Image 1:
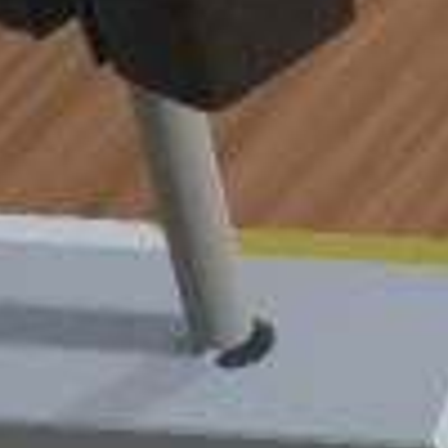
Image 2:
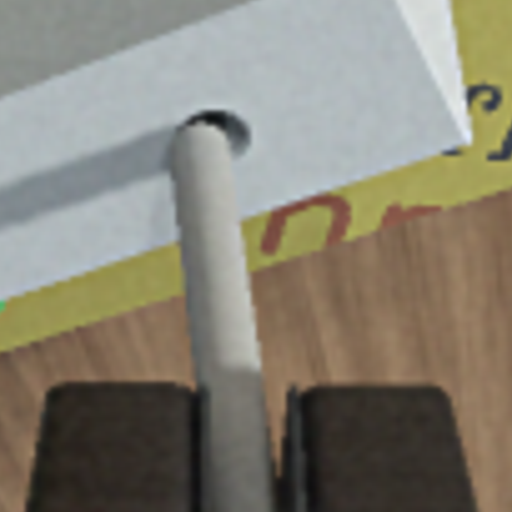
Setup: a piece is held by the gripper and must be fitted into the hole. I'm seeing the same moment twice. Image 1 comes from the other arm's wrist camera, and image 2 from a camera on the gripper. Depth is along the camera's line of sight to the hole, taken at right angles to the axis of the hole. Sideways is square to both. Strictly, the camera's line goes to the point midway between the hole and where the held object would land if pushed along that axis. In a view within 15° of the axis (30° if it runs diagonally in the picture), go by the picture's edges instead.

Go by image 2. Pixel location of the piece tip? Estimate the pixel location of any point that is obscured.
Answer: (197, 141)

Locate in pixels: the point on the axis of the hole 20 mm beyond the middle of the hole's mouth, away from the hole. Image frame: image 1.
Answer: (164, 127)

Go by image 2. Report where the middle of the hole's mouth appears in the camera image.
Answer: (213, 138)

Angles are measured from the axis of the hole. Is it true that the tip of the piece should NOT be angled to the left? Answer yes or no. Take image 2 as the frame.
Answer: yes

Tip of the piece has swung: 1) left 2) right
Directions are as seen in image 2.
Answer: 1

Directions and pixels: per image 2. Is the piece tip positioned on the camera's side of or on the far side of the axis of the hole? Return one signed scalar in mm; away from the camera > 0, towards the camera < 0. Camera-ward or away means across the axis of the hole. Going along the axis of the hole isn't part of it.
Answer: 0.0

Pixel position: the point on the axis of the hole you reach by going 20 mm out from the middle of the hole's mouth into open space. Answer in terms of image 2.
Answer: (218, 337)

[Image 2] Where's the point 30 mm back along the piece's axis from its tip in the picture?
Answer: (237, 451)

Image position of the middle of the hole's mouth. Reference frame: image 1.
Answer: (235, 342)

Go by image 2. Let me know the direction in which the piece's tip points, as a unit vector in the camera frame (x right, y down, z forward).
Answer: [-0.08, -0.76, 0.65]

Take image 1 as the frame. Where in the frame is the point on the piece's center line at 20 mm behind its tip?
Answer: (172, 122)

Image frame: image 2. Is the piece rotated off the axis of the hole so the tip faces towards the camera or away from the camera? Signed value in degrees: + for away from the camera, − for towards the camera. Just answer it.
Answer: 1

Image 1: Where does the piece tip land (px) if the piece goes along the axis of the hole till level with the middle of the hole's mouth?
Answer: (223, 337)

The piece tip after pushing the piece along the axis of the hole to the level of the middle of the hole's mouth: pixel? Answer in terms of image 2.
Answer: (197, 139)

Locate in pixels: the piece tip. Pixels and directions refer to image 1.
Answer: (222, 334)
